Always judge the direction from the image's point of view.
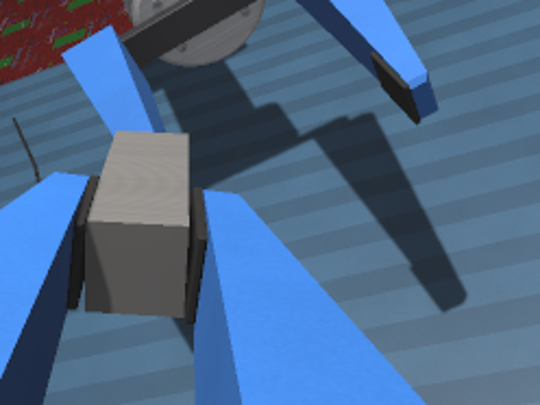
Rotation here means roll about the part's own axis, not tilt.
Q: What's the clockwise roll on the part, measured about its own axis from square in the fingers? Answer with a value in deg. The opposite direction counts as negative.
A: -4
